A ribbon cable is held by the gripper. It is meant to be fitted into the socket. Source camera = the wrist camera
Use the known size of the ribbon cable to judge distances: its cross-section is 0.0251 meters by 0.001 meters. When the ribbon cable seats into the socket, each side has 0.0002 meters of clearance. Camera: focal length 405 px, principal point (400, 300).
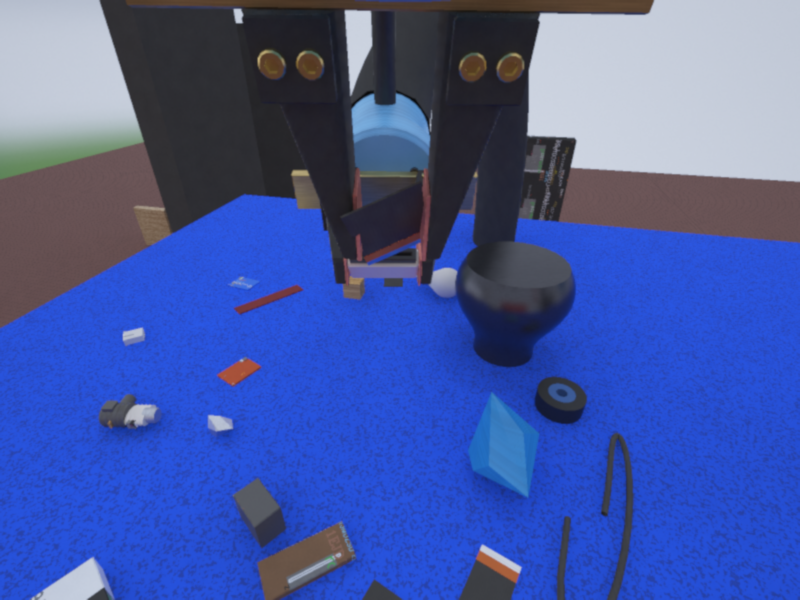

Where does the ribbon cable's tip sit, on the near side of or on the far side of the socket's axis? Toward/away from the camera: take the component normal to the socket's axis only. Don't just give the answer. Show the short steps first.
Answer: Tip at (397, 251), socket at (382, 253)
Gap along the axis ≈ 20.2 mm
Pushed straight in, it lands at (396, 267)
Its miss has a component of 13.7 px to the near side
Scale that way ≈ 2.17 px/mm
Offset = 13.7 / 2.17 = 6.3 mm
Final answer: Near side
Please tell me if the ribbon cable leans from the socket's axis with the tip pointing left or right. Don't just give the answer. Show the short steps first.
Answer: Tip at (397, 251)
30 mm back along its center line: (387, 219)
If it were straight, that would be at (398, 218)
The difference has a component of 11.6 px left
At about 3.16 px/mm, that's 11.6 / 3.16 = 3.7 mm
Its back end leans asin(3.7 / 30) = 7° that way, so its tip points right
Final answer: Right
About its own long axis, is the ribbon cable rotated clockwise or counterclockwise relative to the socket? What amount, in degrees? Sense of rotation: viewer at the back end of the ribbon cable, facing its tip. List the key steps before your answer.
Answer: Across its tip, its midline runs from (368, 264) to (427, 238)
Matched to the socket, that would run from (365, 252) to (429, 250)
So it's rolled about 23° counterclockwise
Final answer: Counterclockwise, 23°
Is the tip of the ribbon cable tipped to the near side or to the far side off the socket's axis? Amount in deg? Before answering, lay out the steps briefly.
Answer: Tip at (397, 251)
30 mm back along its center line: (387, 219)
If it were straight, that would be at (398, 218)
The difference has a component of 0.4 px to the near side
At about 2.93 px/mm, that's 0.4 / 2.93 = 0.1 mm
Its back end leans asin(0.1 / 30) = 0° that way
Final answer: 0°
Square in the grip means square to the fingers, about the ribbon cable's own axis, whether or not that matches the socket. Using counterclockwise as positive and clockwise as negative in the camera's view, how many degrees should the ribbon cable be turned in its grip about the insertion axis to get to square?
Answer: -23°
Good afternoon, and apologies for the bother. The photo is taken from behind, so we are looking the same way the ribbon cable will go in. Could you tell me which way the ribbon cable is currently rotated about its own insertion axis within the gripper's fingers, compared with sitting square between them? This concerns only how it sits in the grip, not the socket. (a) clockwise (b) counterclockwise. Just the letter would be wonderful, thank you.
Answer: b
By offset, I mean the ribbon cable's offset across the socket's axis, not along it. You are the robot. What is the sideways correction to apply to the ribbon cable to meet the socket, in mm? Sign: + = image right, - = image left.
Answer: -6.1 mm
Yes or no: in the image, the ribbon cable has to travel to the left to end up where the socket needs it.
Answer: Yes
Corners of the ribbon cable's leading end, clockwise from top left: (367, 263), (426, 237), (427, 239), (368, 265)
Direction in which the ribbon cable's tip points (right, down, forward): [0.10, 0.22, 0.97]
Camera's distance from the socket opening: 18.0 cm
